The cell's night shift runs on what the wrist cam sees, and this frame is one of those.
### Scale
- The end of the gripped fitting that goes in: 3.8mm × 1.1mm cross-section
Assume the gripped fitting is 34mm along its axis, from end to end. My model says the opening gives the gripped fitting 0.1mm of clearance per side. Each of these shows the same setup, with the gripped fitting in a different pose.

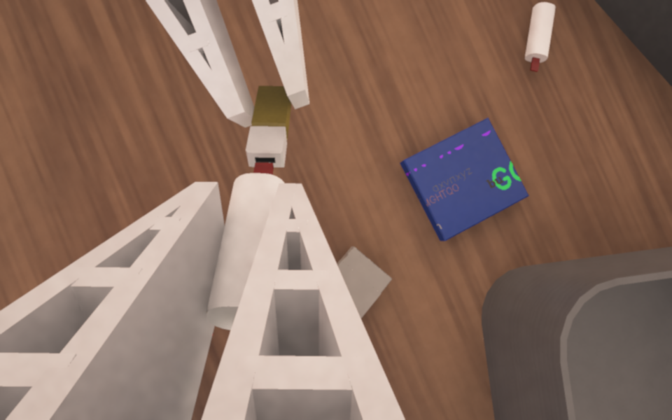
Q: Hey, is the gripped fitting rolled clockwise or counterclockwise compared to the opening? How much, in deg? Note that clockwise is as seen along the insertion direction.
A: 0.0 degrees
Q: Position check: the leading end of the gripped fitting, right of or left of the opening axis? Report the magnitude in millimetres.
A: 0.0 mm
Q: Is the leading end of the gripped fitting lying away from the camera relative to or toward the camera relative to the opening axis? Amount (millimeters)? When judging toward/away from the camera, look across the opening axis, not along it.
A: 0.0 mm
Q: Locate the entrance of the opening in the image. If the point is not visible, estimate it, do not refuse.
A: (265, 160)
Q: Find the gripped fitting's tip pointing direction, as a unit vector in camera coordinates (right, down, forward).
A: [0.00, -0.78, 0.62]

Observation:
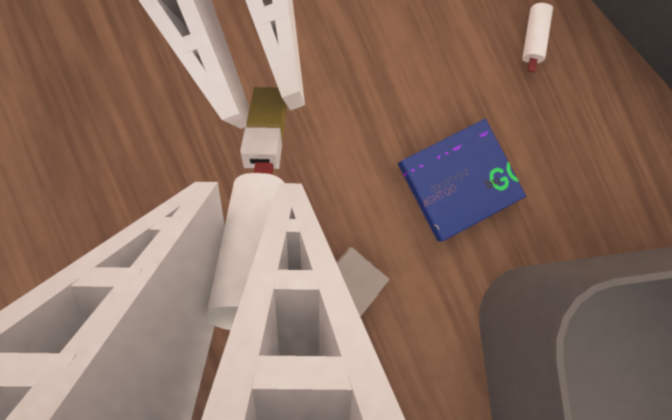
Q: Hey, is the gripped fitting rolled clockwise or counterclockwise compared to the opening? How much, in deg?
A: 0.0 degrees
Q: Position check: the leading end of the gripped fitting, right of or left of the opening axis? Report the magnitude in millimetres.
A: Right, 1.1 mm
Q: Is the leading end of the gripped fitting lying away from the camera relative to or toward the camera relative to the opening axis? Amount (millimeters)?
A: Toward, 0.6 mm
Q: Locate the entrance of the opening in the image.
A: (259, 161)
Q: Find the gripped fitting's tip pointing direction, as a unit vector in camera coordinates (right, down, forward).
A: [0.00, -0.78, 0.62]
